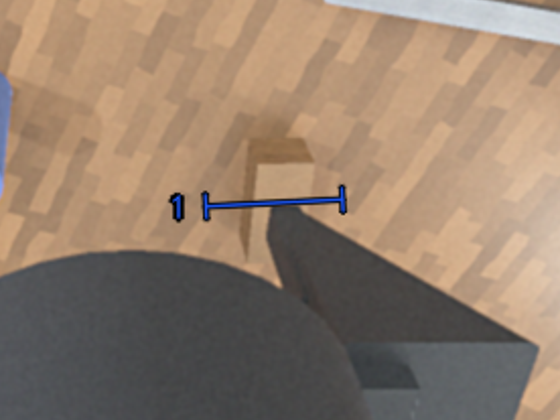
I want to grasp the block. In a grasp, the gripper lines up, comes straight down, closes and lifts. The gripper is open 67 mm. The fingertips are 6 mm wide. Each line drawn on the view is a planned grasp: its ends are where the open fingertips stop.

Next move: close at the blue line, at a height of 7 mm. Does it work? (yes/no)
yes
